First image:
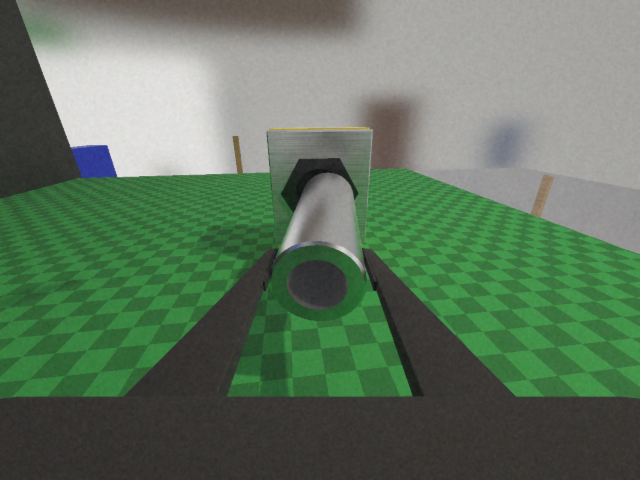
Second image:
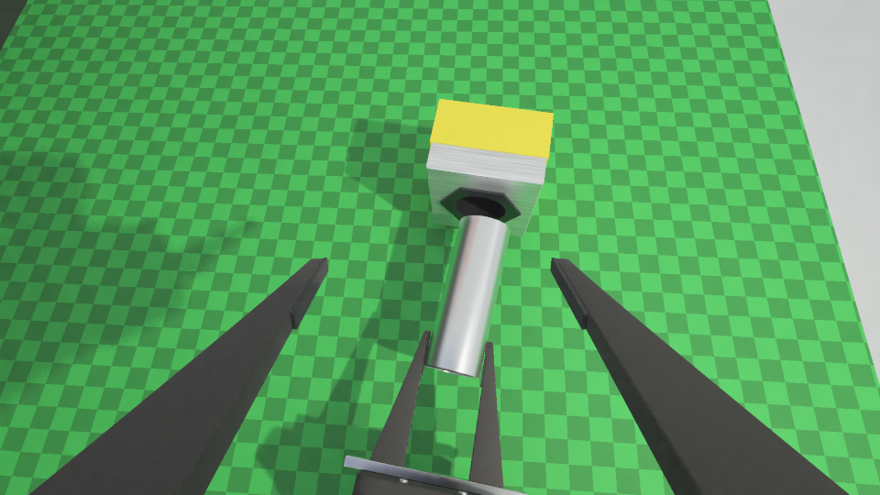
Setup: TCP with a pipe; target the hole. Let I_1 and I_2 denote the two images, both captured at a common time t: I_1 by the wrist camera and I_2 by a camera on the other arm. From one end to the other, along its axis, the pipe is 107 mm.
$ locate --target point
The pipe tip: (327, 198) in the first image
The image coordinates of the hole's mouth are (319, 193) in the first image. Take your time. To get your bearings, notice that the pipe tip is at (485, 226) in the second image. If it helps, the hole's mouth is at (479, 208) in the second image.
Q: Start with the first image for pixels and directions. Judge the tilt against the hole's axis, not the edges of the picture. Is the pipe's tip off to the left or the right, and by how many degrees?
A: The right, 4°

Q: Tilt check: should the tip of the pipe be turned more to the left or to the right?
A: left

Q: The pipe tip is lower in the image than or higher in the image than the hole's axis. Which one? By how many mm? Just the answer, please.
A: 0 mm

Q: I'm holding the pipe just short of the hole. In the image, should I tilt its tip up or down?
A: Down
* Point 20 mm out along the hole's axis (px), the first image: (319, 200)
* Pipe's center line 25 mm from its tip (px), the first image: (326, 210)
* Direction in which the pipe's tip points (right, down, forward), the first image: [0.06, -0.45, 0.89]
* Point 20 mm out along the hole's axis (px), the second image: (475, 233)
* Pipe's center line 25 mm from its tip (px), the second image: (477, 257)
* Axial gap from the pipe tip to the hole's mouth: 13 mm
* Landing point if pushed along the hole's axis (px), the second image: (487, 210)
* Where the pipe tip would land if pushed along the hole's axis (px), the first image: (327, 193)
